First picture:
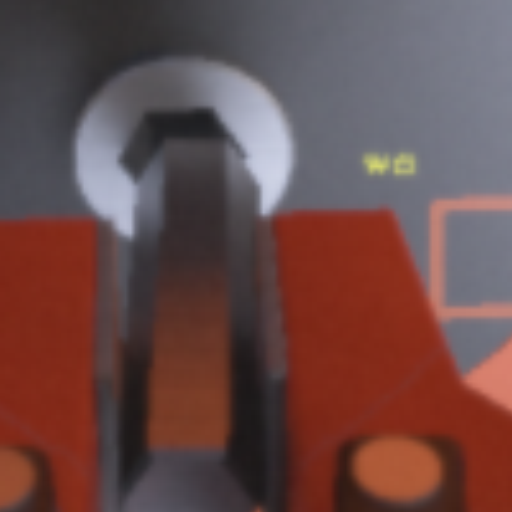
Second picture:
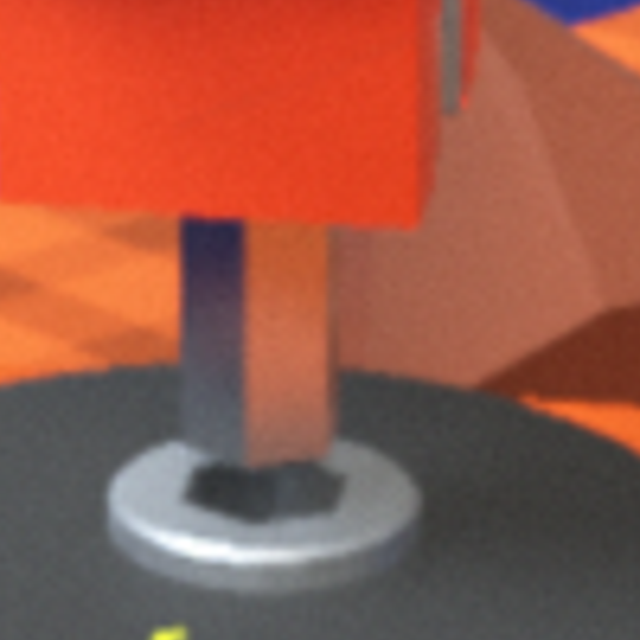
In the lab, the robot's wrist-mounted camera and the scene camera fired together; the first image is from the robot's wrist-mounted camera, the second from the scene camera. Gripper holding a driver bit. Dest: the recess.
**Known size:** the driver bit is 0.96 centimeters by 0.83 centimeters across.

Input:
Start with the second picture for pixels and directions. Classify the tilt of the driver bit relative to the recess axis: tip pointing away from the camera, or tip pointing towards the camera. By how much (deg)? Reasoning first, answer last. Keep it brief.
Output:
If it were straight, the driver bit would be seen about 67° from end-on
It's seen about 70° from end-on
Its tail end leans 70 - 67 = 3° away from the camera, so its tip points towards the camera
=> 3 deg towards
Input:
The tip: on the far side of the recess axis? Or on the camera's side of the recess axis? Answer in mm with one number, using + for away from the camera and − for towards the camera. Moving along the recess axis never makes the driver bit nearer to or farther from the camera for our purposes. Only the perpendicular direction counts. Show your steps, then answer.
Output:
The second picture: tip at (262, 446), recess at (264, 488)
The first picture: tip at (198, 180), recess at (182, 158)
Let g be the gap along the axis, d the offset away from the second picture's camera, and s the offset to the right in the second picture
s ≈ -0.2 mm
In the second picture it looks 2.4 mm out along the axis: 0.91 g + 0.41 d = 2.4
In the first picture it looks 1.2 mm across the axis (right is positive): -0.99 d - 0.16 s = 1.2
Solving: g = 3.2 mm, d = -1.2 mm
=> -1.2
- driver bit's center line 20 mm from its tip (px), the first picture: (193, 359)
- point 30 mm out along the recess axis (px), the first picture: (192, 425)
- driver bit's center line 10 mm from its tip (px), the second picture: (260, 279)
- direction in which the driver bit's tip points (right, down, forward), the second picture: [0.03, 0.96, 0.29]
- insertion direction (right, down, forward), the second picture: [0.01, 0.94, 0.34]
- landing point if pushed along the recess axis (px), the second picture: (261, 496)
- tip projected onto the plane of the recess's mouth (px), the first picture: (196, 157)
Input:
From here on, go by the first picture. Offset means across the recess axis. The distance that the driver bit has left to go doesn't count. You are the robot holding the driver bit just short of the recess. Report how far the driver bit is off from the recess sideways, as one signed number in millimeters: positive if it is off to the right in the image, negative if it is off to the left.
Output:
+1.2 mm
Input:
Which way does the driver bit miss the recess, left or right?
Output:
right
